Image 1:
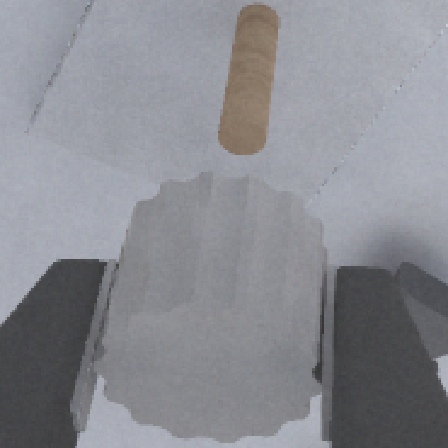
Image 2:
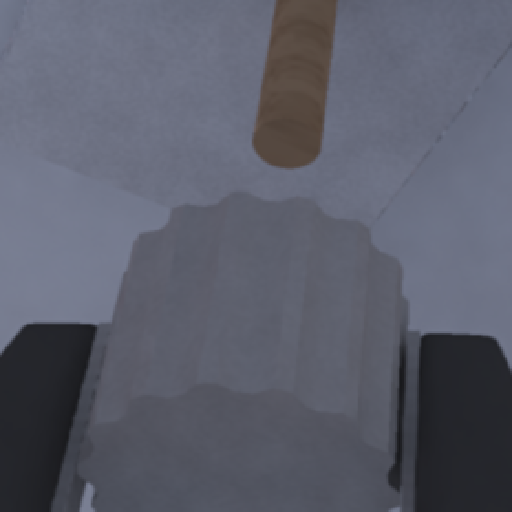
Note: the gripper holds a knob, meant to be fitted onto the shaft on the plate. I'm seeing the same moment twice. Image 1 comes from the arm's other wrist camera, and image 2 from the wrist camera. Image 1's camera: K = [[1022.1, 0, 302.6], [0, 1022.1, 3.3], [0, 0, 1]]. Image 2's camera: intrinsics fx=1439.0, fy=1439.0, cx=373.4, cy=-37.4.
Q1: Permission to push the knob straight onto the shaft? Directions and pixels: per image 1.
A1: Yes. It's lined up and straight, so guide it straight on.
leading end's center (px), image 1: (227, 243)
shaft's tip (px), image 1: (242, 137)
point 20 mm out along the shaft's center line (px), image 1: (229, 228)
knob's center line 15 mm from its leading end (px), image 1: (215, 327)
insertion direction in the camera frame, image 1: [0.05, -0.59, 0.81]
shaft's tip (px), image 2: (286, 143)
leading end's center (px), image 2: (266, 292)
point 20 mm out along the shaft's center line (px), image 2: (268, 272)
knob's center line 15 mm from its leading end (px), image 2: (249, 412)
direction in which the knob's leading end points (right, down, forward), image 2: [0.05, -0.60, 0.80]
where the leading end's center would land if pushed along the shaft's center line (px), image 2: (287, 143)
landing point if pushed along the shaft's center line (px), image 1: (242, 138)
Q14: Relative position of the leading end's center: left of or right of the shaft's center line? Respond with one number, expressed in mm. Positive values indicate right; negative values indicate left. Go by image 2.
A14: 0.0
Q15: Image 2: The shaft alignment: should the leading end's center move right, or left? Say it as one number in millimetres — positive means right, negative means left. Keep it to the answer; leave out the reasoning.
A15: 0.0
